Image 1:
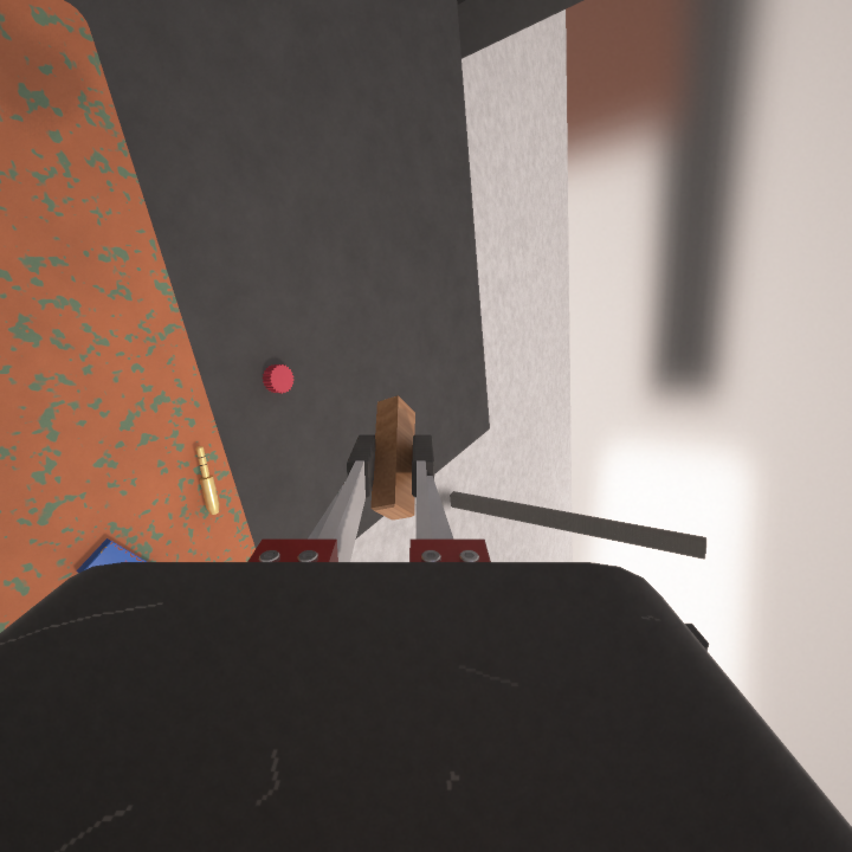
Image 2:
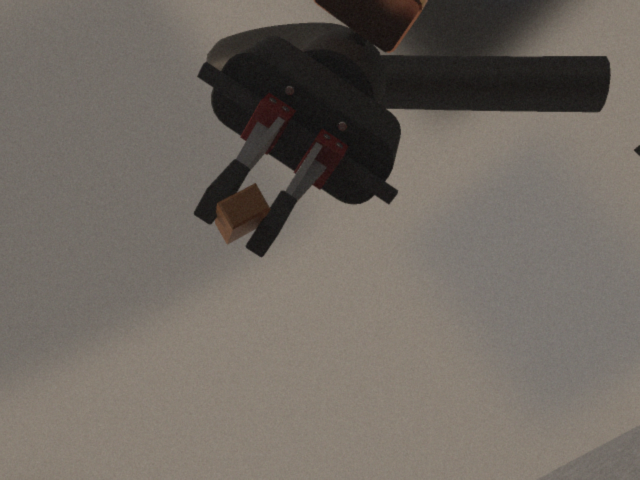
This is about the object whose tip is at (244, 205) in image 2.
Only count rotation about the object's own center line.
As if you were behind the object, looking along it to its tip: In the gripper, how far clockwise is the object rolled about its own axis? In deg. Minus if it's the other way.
-27.9
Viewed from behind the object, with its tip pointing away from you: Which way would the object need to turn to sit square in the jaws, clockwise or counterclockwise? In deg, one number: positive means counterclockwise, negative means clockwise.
-27.9
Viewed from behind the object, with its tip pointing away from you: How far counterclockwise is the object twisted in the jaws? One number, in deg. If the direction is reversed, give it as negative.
27.9
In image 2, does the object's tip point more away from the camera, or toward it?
toward
